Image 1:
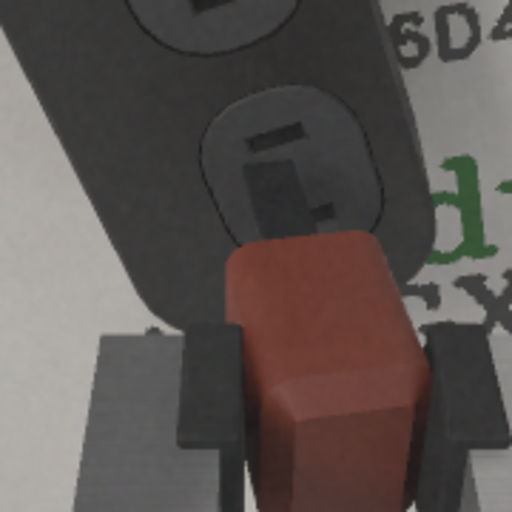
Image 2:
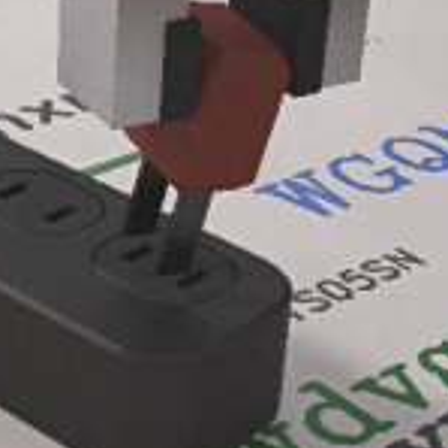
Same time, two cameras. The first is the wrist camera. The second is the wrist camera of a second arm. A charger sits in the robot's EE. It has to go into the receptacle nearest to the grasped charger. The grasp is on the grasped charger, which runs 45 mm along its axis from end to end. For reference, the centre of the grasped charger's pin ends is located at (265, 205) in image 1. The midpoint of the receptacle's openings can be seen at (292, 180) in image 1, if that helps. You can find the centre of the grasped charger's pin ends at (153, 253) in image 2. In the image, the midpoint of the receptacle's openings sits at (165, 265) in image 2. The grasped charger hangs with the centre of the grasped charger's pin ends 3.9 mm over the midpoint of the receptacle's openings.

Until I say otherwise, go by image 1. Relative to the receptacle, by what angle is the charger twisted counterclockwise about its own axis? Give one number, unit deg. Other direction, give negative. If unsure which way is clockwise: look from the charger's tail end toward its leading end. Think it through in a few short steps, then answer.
Across its leading end, its midline runs from (241, 208) to (290, 203)
Matched to the receptacle, that would run from (242, 214) to (289, 196)
So it's rolled about 19° clockwise
Final answer: -19
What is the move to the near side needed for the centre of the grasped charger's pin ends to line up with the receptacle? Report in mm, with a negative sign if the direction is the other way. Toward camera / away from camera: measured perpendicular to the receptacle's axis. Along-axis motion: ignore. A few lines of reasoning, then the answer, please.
Image 1: leading end at (265, 205), receptacle at (292, 180)
Image 2: leading end at (153, 253), receptacle at (165, 265)
Let g be the gap along the axis, d the offset away from image 1's camera, and s the offset to the right in image 1
s ≈ -3.5 mm
In image 1 it looks 3.0 mm out along the axis: 0.52 g + 0.85 d + 0.02 s = 3.0
In image 2 it looks 1.9 mm out along the axis: 0.86 g - 0.42 d + 0.28 s = 1.9
Solving: g = 3.9 mm, d = 1.2 mm
Final answer: +1.2
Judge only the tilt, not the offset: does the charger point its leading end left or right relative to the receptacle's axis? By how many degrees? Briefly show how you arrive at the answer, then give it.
Leading end at (265, 205)
30 mm back along its center line: (317, 371)
If it were straight, that would be at (267, 355)
The difference has a component of 49.7 px right
At about 9.2 px/mm, that's 49.7 / 9.2 = 5.4 mm
Its tail end leans asin(5.4 / 30) = 10° that way, so its leading end points left
Final answer: Left, 10°
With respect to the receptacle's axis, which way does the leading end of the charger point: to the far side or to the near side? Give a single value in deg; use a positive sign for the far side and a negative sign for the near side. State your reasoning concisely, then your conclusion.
Leading end at (265, 205)
30 mm back along its center line: (317, 371)
If it were straight, that would be at (267, 355)
The difference has a component of 21.5 px to the far side
At about 7.08 px/mm, that's 21.5 / 7.08 = 3.0 mm
Its tail end leans asin(3.0 / 30) = 6° that way, so its leading end points to the near side
Final answer: -6
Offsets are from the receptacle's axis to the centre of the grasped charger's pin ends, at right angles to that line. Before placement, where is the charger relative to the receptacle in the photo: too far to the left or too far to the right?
It's too far to the left.
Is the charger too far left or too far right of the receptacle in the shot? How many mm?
Left, 3.5 mm
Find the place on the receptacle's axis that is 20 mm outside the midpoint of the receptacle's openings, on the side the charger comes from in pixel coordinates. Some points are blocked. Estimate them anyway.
(296, 270)
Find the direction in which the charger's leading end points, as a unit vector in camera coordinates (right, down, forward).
[-0.18, -0.67, 0.72]
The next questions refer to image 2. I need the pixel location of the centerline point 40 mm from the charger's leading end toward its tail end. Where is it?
(215, 51)
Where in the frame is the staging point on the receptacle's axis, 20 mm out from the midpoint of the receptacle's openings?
(171, 166)
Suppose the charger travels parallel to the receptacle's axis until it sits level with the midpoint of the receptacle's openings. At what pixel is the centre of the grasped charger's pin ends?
(152, 272)
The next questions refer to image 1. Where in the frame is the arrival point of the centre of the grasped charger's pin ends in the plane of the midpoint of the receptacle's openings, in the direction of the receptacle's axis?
(265, 189)
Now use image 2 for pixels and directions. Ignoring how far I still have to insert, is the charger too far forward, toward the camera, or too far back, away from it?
It's too far forward.
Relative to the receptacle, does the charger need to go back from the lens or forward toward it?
Back from the lens, 3.0 mm.
